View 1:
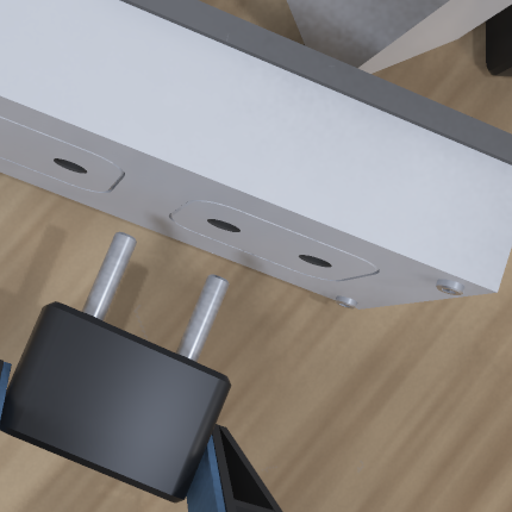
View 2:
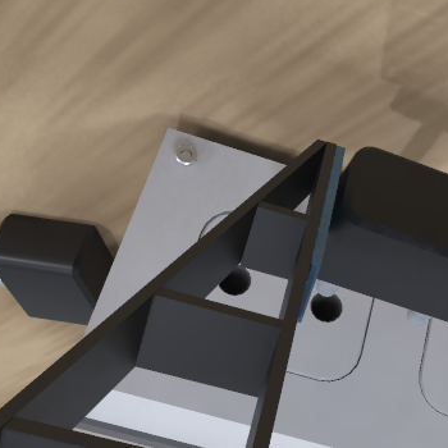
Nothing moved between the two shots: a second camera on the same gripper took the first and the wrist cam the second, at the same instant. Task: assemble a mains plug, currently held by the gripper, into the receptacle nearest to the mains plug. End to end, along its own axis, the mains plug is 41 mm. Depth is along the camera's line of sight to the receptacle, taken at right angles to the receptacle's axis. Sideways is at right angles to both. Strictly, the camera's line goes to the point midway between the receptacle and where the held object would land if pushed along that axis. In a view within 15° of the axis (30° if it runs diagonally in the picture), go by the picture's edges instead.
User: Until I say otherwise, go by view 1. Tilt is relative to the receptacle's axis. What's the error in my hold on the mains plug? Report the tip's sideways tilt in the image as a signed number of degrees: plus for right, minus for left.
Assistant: 4°

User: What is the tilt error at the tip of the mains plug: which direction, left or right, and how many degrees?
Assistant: Right, 4°

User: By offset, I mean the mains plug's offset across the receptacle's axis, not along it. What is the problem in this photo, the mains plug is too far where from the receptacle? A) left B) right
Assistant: A

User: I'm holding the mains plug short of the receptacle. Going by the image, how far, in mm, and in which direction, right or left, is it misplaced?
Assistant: 16.1 mm, left

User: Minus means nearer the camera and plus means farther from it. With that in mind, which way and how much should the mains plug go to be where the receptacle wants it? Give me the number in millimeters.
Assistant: +4.1 mm

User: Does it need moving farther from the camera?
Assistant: Yes.

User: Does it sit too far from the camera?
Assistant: No.
